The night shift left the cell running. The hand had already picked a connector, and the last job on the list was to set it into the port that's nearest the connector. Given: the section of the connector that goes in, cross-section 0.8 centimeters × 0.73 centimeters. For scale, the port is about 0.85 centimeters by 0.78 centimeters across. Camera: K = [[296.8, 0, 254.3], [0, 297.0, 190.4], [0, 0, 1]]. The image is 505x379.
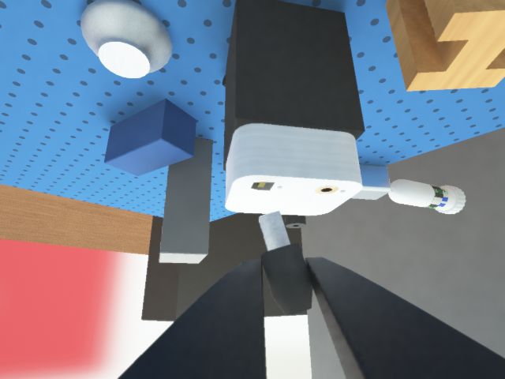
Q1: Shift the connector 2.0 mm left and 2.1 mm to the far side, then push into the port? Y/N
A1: No. Tilt the connector's back end 15° left and 4° to the near side, pivoting on its tip. Twist it 13° clockwise, as seen from its back end. Then make that move, and slide it straight in.
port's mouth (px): x=262, y=186
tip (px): x=268, y=215
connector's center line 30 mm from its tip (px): x=296, y=305
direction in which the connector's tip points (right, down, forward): [-0.27, -0.92, 0.30]
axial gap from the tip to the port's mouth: 11.9 mm
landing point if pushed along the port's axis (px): x=267, y=183
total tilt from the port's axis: 15°
